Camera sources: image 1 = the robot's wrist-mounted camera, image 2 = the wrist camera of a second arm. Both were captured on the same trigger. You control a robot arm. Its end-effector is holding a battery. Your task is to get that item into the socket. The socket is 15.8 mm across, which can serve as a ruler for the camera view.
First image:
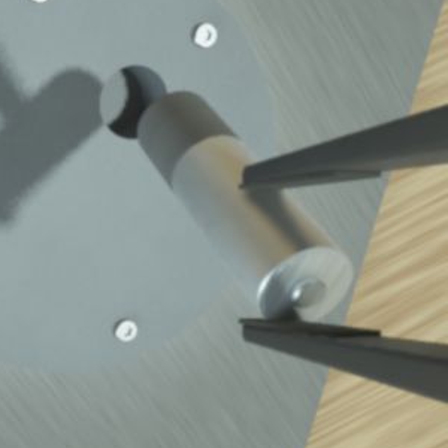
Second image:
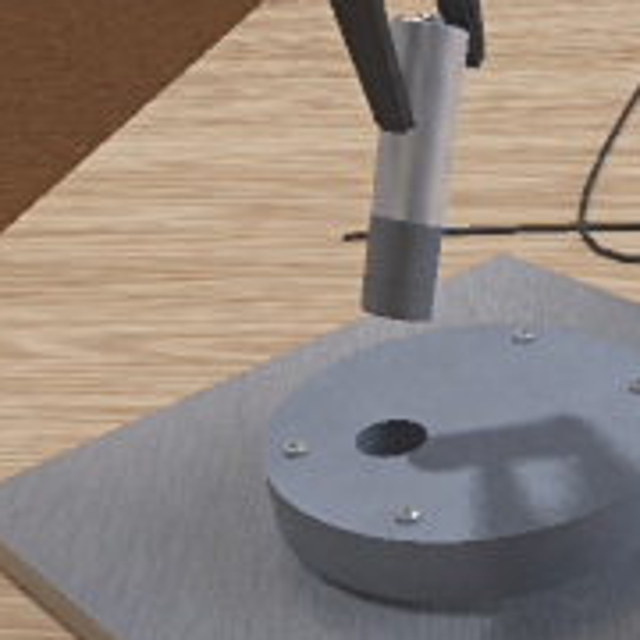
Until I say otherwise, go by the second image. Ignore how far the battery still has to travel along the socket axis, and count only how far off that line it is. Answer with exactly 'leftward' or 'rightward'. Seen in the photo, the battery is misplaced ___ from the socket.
rightward
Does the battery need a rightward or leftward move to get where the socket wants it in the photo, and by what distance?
Leftward, 4.6 mm
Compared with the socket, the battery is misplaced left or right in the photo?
Right
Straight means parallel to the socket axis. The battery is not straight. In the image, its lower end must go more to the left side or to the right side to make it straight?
right
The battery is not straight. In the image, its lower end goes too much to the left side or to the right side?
left
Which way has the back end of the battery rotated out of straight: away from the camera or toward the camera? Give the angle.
Away from the camera, 17°
